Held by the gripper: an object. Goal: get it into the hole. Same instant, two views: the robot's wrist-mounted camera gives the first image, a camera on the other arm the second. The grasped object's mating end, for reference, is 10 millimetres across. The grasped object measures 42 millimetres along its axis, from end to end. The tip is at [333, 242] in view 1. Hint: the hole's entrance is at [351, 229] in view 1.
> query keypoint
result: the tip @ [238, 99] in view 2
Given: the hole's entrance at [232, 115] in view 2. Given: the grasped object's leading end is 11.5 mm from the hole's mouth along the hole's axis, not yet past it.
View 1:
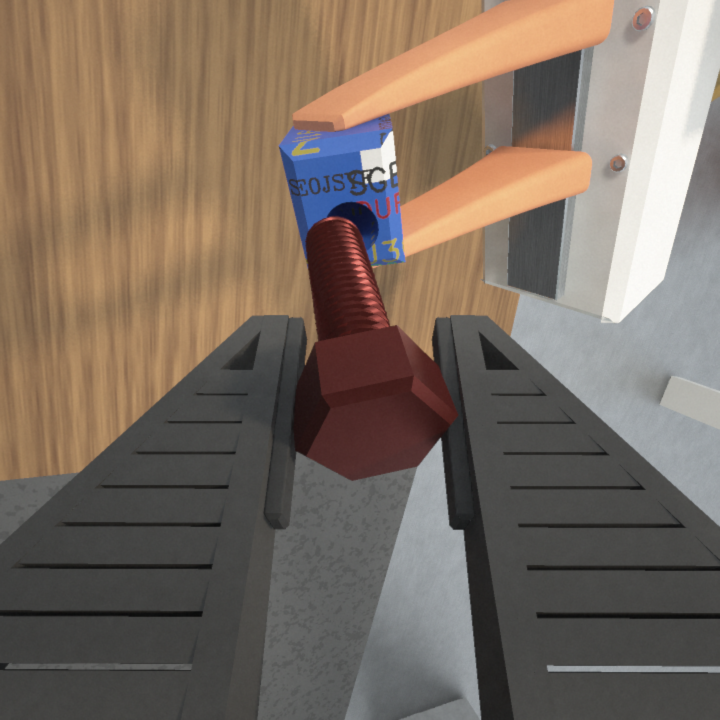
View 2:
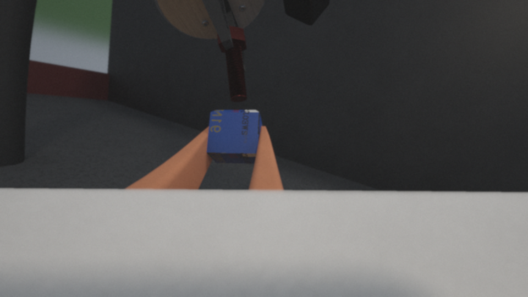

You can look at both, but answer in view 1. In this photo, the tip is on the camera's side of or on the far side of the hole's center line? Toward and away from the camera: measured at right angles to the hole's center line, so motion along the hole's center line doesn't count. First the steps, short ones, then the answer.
View 1: tip at [333, 242], hole at [351, 229]
View 2: tip at [238, 99], hole at [232, 115]
Let g be the gap along the axis, d the offset away from view 1's camera, and s the offset to the right in view 1
s ≈ -3.0 mm
In view 1 it looks 2.4 mm out along the axis: 0.35 g + 0.93 d + 0.04 s = 2.4
In view 2 it looks 9.8 mm out along the axis: 0.91 g - 0.2 d + 0.36 s = 9.8
Solving: g = 11.6 mm, d = -1.7 mm
Final answer: Camera's side
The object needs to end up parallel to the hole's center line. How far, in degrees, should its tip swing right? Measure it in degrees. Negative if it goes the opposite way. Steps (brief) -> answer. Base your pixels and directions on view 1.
Tip at [333, 242]
30 mm back along its center line: [361, 363]
If it were straight, that would be at [317, 340]
The difference has a component of 46.6 px right
At about 8.25 px/mm, that's 46.6 / 8.25 = 5.6 mm
Its back end leans asin(5.6 / 30) = 11° that way, so its tip points left
Final answer: 11
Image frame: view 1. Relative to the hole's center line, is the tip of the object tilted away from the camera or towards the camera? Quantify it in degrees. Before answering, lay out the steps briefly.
Tip at [333, 242]
30 mm back along its center line: [361, 363]
If it were straight, that would be at [317, 340]
The difference has a component of 19.9 px away from the camera
At about 6.67 px/mm, that's 19.9 / 6.67 = 3.0 mm
Its back end leans asin(3.0 / 30) = 6° that way, so its tip points towards the camera
Final answer: 6° towards
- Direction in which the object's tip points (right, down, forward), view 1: [-0.17, -0.69, 0.71]
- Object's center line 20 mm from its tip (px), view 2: [235, 67]
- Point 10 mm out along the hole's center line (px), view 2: [233, 99]
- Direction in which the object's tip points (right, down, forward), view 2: [0.13, 0.98, -0.16]
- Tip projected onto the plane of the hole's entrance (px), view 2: [237, 117]
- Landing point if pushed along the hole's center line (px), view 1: [337, 218]
